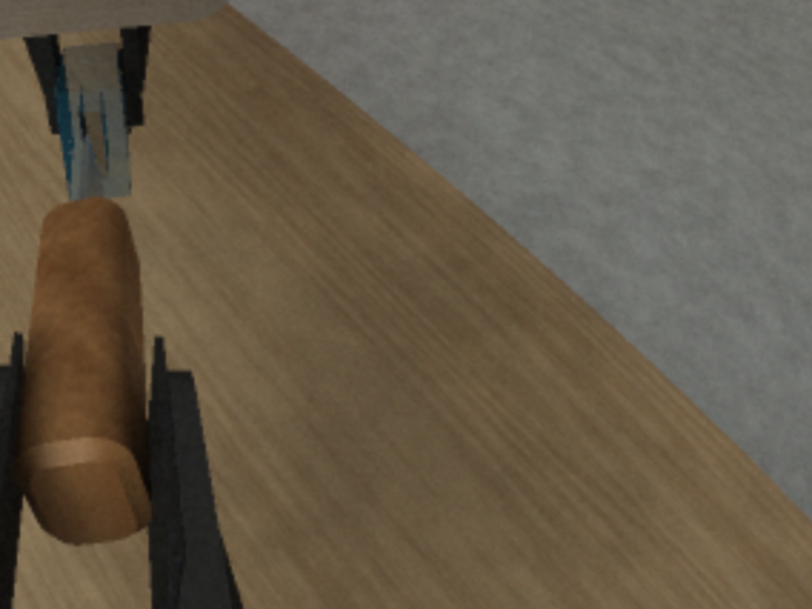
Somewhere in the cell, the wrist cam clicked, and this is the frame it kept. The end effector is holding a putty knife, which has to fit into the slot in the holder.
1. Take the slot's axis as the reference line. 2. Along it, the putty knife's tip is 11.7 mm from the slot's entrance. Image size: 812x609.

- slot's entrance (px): (94, 147)
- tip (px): (94, 160)
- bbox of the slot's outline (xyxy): [78, 110, 109, 182]
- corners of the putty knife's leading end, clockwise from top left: (85, 136), (88, 135), (103, 184), (99, 184)
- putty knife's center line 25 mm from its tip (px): (92, 226)
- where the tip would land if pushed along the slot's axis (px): (95, 137)
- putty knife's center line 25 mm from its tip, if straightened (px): (92, 221)
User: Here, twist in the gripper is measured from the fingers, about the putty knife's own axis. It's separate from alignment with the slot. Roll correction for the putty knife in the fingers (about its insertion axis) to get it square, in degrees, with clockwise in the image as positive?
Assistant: 16°
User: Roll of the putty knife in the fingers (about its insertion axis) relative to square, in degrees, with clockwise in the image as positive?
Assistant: -16°
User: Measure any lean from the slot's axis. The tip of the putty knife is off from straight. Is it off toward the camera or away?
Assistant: toward
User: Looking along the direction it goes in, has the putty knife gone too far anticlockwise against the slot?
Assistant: Yes
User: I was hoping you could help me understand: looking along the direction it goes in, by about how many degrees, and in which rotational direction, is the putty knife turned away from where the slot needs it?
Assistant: 8° counterclockwise
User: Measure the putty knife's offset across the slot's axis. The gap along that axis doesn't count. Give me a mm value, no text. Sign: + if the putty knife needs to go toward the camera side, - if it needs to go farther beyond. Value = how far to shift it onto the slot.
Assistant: -2.4
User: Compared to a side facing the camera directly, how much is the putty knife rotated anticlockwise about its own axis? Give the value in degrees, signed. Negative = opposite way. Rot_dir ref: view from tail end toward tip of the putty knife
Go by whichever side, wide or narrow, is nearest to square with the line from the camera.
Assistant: 16
